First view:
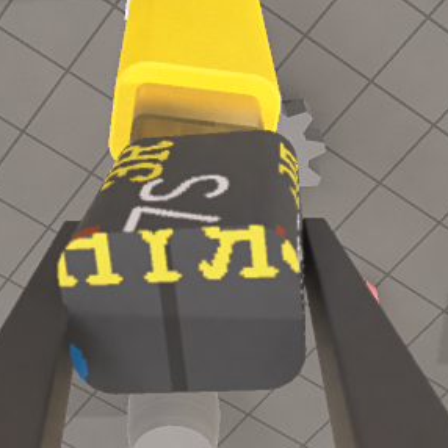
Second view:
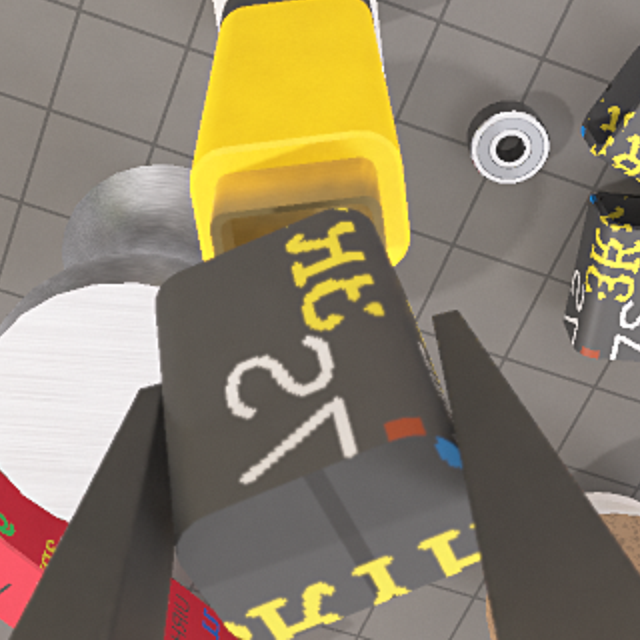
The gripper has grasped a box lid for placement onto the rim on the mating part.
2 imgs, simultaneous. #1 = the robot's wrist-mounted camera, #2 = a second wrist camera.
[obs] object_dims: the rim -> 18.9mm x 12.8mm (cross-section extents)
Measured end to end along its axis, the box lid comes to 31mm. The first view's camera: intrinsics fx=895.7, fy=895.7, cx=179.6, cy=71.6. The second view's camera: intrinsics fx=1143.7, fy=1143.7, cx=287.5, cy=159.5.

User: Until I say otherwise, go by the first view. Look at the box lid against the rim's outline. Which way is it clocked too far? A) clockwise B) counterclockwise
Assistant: B

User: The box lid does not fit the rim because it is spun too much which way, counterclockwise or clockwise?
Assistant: counterclockwise

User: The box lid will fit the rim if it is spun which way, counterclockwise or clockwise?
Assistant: clockwise

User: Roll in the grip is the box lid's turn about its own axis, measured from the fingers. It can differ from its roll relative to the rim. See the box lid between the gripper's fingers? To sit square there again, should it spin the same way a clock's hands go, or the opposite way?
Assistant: It should spin the same way as a clock's hands, by 5.4°.

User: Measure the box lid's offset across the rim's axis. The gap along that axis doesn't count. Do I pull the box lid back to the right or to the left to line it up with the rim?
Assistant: left

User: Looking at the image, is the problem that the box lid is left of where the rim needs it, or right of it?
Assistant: It's right of it.

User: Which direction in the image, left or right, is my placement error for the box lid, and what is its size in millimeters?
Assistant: Right, 1.9 mm

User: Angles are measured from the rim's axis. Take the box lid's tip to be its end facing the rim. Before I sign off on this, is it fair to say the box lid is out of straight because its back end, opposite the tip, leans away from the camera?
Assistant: No

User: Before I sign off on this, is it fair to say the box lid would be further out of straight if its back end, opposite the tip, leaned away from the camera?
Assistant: No

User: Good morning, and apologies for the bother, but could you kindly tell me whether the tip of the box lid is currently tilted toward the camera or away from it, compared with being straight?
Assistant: Away

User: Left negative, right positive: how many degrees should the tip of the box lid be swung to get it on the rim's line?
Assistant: -6.3°
